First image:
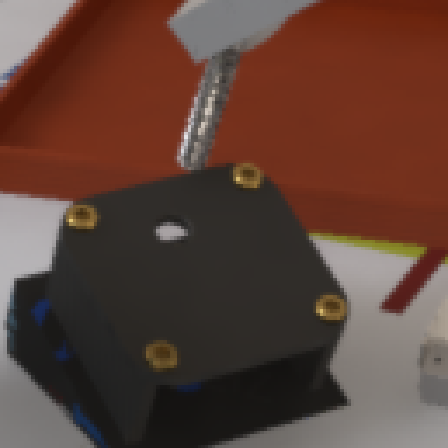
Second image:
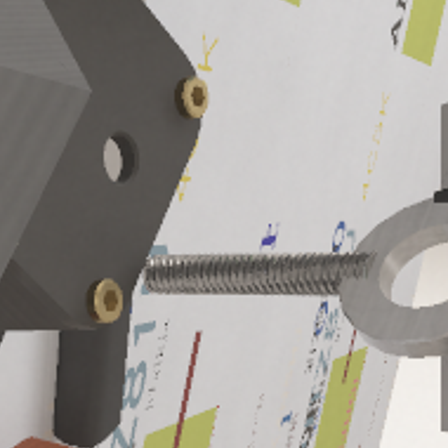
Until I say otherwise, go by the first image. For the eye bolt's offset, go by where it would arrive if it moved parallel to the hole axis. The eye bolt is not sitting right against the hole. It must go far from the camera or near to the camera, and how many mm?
Near to the camera, by 17.9 mm.
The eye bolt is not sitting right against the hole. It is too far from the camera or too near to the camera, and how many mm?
Too far from the camera, by 17.9 mm.
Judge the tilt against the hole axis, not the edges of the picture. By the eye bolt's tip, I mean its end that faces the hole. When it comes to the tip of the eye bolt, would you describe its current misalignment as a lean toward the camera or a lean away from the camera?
Toward
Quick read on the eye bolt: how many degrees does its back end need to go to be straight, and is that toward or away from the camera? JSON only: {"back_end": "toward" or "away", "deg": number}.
{"back_end": "toward", "deg": 3}
